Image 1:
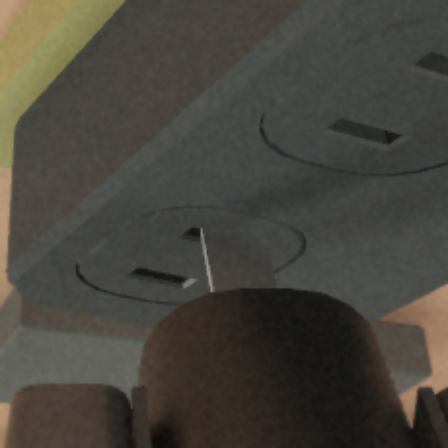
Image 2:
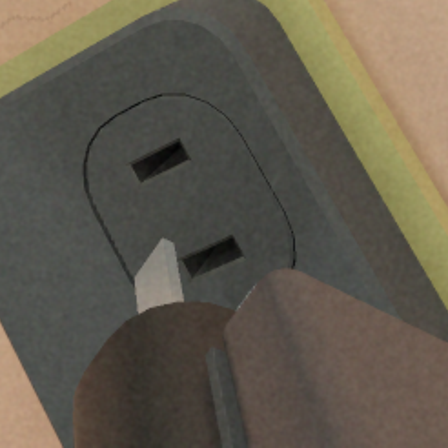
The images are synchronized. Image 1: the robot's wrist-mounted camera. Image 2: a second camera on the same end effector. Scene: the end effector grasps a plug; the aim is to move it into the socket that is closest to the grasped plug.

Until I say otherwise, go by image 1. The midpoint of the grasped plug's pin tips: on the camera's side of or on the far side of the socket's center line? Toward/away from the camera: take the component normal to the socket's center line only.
Camera's side
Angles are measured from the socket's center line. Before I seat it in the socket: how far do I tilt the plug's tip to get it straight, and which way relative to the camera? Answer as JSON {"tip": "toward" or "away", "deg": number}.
{"tip": "toward", "deg": 29}
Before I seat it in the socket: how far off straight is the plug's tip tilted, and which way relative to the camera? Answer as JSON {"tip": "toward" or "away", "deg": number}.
{"tip": "away", "deg": 29}
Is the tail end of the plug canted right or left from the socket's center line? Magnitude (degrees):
Right, 4 deg
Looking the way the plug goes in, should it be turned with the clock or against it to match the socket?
With it
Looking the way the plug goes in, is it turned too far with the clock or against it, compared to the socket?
Against it
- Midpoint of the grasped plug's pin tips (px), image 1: [227, 276]
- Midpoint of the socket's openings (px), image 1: [188, 259]
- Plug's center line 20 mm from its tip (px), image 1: [258, 427]
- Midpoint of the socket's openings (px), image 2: [184, 210]
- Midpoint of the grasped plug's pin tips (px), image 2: [200, 280]
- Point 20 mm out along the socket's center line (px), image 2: [127, 274]
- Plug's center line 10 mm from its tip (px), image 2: [213, 344]
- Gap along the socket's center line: 4.3 mm
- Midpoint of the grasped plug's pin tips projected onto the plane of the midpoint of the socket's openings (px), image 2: [210, 266]
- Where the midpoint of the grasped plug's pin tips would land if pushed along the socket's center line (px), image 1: [224, 237]
